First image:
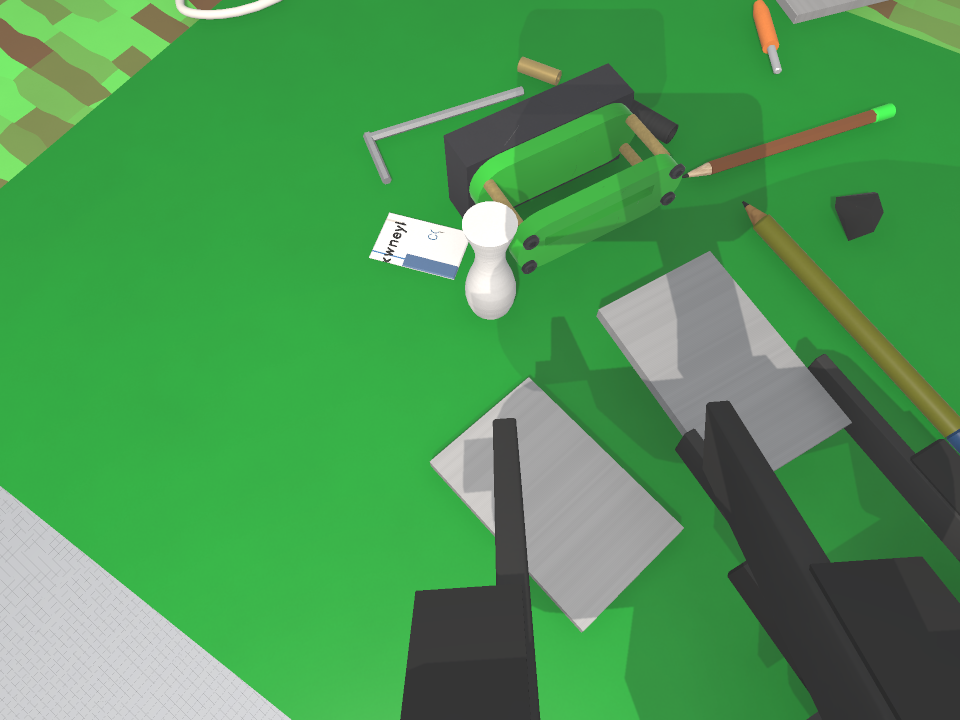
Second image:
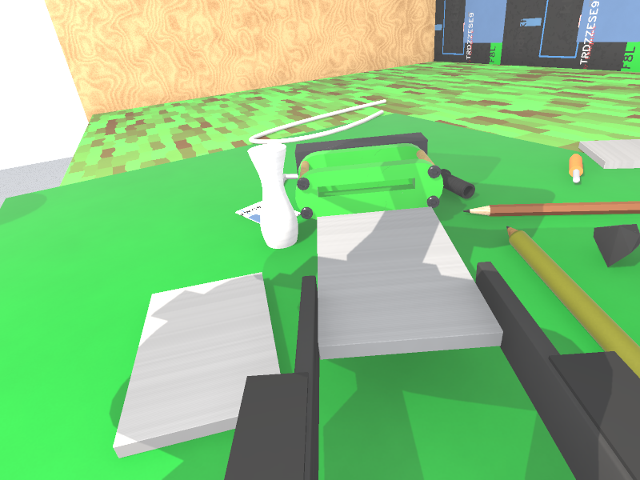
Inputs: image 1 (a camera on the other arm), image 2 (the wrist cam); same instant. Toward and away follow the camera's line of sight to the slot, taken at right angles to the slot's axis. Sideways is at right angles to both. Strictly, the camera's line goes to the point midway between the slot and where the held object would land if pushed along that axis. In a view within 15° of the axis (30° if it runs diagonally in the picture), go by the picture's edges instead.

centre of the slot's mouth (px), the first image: [600, 215]
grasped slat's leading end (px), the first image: [653, 282]
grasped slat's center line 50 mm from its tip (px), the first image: [732, 384]
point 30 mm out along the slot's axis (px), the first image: [641, 267]
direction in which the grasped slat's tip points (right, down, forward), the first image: [-0.50, -0.79, 0.35]
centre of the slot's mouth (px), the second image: [366, 187]
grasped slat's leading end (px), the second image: [374, 216]
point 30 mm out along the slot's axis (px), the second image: [372, 209]
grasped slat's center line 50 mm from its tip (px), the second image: [391, 279]
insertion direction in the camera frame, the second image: [0.00, -0.47, 0.88]
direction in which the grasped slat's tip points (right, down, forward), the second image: [-0.01, -0.50, 0.86]
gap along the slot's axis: 38.3 mm
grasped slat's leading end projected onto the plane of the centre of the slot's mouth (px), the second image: [365, 187]
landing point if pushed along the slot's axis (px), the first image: [599, 215]

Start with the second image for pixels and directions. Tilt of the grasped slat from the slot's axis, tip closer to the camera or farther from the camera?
closer

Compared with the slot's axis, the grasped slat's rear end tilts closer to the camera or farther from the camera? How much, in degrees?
farther, 2 degrees

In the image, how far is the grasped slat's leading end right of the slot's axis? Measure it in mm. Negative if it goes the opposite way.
-0.2
